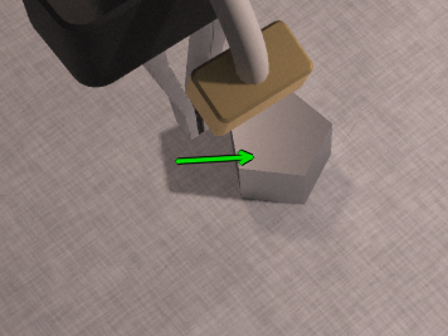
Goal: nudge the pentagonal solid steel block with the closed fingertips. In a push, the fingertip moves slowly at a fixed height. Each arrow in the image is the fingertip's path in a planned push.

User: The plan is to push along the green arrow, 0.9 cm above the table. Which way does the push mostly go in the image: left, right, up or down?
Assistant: right

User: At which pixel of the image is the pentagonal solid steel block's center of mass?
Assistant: (278, 148)

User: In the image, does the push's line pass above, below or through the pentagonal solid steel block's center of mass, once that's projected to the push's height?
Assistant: Through it

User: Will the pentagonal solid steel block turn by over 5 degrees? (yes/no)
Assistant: no
